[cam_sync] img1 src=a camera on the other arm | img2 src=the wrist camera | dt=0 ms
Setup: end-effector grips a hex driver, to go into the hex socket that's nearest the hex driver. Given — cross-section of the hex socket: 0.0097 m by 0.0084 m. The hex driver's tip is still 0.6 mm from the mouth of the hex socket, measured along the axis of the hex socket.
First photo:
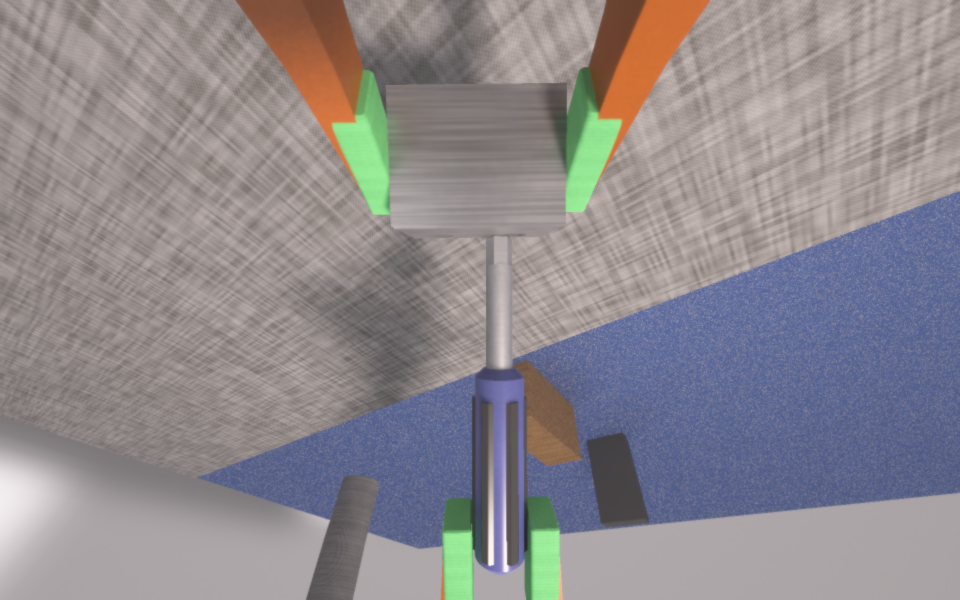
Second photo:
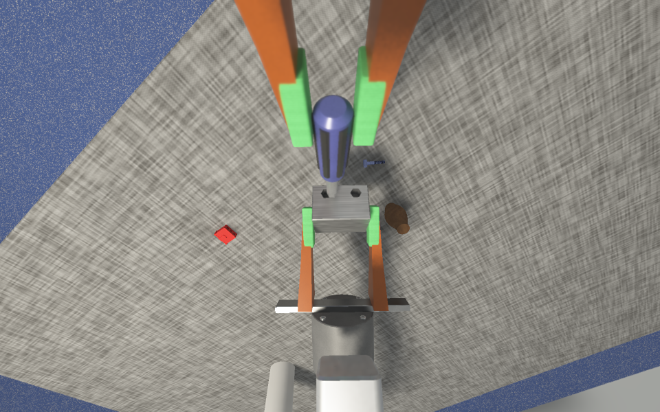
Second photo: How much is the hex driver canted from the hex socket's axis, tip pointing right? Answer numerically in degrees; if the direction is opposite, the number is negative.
-1
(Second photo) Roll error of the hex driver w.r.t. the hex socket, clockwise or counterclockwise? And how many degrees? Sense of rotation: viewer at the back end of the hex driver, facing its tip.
Clockwise, 5 degrees
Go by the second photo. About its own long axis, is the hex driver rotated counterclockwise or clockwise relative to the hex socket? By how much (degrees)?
Clockwise, 5 degrees
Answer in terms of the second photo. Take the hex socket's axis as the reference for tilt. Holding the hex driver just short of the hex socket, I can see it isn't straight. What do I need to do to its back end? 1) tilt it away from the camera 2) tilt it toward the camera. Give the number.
1
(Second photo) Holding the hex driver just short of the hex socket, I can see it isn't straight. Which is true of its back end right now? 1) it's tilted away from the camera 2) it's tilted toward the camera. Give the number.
2
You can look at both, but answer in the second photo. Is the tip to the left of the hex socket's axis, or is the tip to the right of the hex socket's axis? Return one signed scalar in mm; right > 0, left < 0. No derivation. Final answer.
5
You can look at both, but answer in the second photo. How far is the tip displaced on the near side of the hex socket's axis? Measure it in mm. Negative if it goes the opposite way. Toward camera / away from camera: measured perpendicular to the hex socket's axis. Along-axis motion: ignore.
0
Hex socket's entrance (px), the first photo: [513, 235]
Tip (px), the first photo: [499, 237]
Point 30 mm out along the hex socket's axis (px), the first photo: [513, 321]
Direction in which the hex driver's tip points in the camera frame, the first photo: [0.00, -1.00, 0.04]
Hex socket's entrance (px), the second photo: [326, 193]
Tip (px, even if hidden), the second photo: [332, 193]
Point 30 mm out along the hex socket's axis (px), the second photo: [324, 175]
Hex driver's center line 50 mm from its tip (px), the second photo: [332, 168]
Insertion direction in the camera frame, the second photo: [0.02, 0.39, 0.92]
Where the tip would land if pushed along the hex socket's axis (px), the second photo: [332, 193]
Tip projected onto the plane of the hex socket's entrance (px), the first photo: [499, 235]
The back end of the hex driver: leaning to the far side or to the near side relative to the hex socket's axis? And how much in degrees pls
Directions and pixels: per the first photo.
Near side, 8 degrees
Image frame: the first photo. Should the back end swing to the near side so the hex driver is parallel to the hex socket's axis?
No
